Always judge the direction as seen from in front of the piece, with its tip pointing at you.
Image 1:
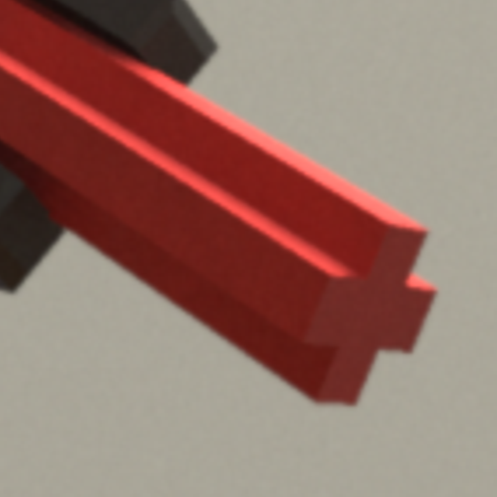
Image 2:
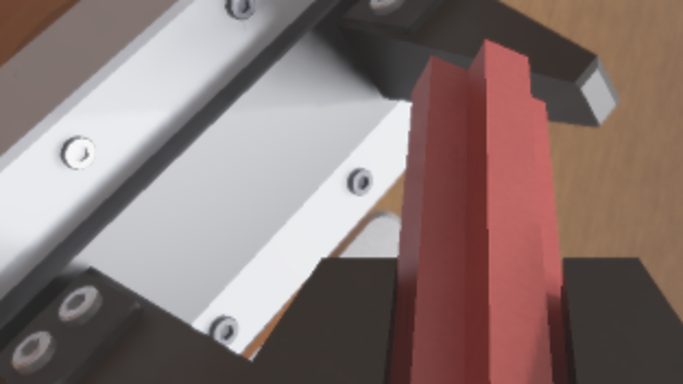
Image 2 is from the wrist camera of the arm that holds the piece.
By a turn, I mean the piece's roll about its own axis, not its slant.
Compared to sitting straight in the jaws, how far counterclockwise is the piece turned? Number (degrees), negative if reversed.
26.0
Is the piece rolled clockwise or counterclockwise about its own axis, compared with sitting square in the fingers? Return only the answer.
counterclockwise
